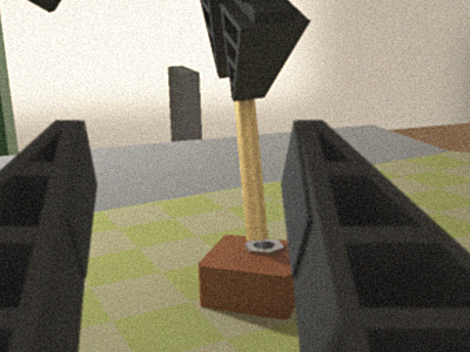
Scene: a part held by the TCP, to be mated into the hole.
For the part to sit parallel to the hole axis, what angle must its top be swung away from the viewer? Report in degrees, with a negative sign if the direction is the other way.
-23
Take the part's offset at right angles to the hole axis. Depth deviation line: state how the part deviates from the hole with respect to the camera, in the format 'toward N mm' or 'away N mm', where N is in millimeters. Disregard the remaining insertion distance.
toward 7 mm
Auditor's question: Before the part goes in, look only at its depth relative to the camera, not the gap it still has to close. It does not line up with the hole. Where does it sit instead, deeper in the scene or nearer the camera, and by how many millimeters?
Nearer the camera, 7 mm
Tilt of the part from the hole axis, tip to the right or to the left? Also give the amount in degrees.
Right, 5°
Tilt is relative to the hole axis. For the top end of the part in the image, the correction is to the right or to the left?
right
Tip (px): (257, 240)
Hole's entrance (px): (264, 244)
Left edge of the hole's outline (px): (253, 244)
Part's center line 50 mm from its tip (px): (249, 150)
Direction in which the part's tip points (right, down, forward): [0.08, 0.99, -0.11]
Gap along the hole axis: 6 mm
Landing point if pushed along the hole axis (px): (257, 249)
